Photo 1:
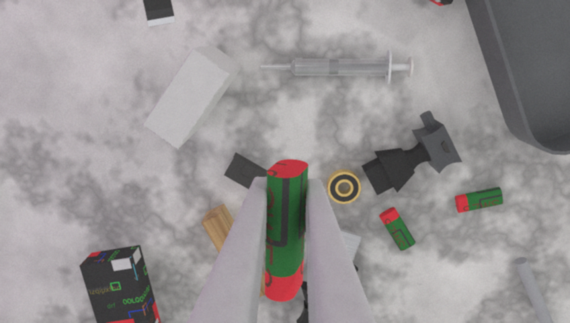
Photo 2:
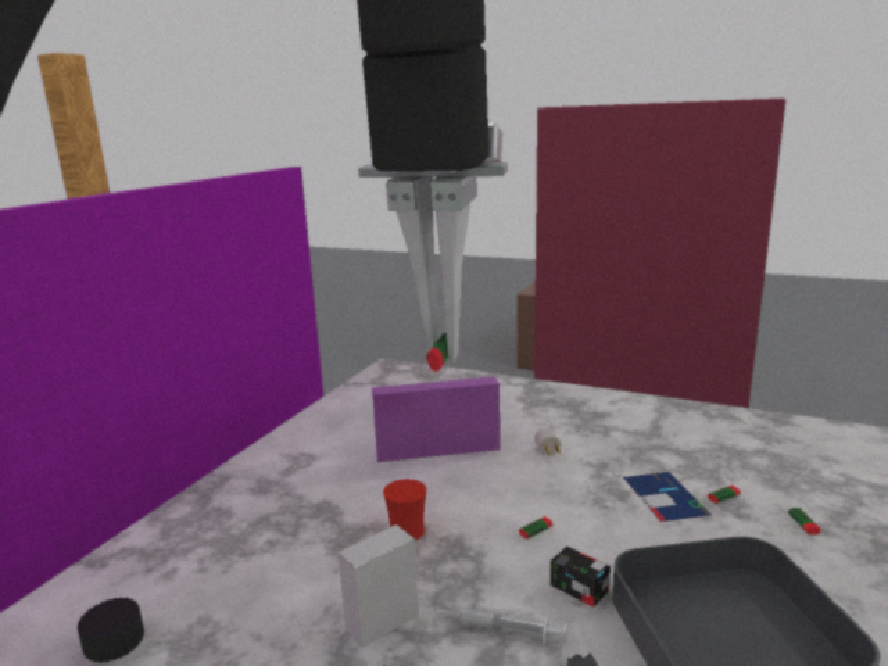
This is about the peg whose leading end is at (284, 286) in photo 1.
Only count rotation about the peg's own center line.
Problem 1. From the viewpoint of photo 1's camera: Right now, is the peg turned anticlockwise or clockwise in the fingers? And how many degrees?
18° clockwise
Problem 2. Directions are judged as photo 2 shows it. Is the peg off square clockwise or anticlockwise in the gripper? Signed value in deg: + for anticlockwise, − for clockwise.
18
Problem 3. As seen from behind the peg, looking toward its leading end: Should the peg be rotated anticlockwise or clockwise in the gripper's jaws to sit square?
Anticlockwise
